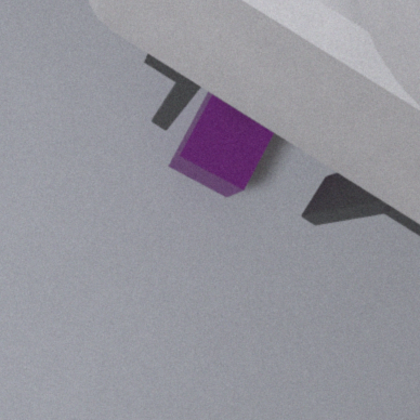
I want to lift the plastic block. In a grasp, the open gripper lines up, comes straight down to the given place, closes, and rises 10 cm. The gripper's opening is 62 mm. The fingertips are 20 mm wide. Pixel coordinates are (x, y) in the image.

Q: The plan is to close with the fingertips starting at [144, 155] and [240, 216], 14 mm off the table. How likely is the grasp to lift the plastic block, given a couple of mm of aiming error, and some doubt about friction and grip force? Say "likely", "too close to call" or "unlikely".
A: too close to call
